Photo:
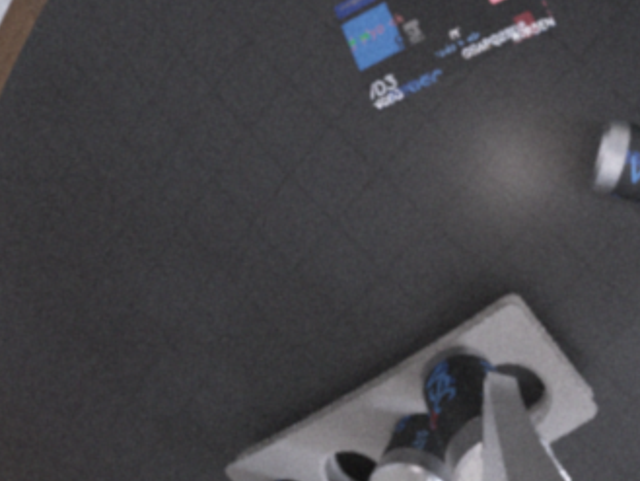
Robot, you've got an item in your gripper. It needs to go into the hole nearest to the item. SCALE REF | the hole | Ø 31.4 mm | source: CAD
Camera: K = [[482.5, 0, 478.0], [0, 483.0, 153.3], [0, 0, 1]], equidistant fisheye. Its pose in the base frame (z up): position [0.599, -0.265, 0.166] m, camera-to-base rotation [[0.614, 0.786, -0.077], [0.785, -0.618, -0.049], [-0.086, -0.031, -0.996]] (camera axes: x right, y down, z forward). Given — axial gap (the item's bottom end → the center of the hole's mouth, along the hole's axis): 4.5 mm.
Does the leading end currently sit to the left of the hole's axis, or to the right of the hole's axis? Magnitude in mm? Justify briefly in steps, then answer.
Leading end at [456, 377], hole at [508, 399]
Gap along the axis ≈ 4.5 mm
Pushed straight in, it lands at [457, 372]
Its miss has a component of 54.5 px to the left
Scale that way ≈ 2.53 px/mm
Offset = 54.5 / 2.53 = 21.5 mm
Answer: left, 21.5 mm
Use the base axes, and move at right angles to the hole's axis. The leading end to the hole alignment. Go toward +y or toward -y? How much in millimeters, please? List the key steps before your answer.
Move to the right ≈ 21.5 mm, along [0.73, 0.68, 0.00]
Move away from the viewer ≈ 8.2 mm, along [0.68, -0.73, 0.00]
y: 21.5 × 0.68 + 8.2 × -0.73 = 8.6 mm
Answer: +y, 8.6 mm
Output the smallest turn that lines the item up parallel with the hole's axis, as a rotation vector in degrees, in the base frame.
[13, -15, 0]
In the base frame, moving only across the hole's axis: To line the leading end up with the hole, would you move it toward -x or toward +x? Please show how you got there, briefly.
Move to the right ≈ 21.5 mm, along [0.73, 0.68, 0.00]
Move away from the viewer ≈ 8.2 mm, along [0.68, -0.73, 0.00]
x: 21.5 × 0.73 + 8.2 × 0.68 = 21.3 mm
Answer: +x
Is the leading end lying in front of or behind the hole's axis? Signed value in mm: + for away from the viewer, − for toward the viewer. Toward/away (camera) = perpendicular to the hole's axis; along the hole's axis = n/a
-8.2
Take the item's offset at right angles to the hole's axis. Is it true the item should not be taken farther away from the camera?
No
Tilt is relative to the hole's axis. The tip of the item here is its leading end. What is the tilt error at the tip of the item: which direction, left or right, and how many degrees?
Left, 20°
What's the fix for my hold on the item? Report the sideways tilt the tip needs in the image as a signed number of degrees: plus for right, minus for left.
20°
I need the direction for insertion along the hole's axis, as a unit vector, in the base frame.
[0.00, 0.00, -1.00]
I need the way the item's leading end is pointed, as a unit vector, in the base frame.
[-0.26, -0.23, -0.94]
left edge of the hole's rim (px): [469, 392]
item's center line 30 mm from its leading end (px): [476, 417]
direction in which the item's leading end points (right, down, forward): [-0.26, -0.04, 0.97]
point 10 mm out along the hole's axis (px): [507, 410]
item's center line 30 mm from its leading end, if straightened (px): [444, 413]
